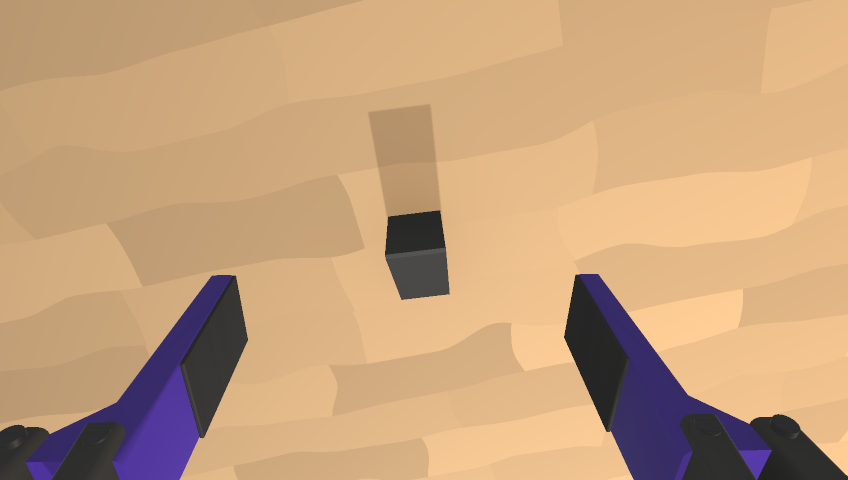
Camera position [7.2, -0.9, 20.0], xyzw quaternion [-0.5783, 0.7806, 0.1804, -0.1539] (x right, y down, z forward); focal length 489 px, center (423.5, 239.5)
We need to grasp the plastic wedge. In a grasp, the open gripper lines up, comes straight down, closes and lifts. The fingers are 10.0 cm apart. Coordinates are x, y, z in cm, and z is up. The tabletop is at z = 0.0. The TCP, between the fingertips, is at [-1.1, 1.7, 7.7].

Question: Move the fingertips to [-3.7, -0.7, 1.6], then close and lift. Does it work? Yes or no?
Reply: Yes
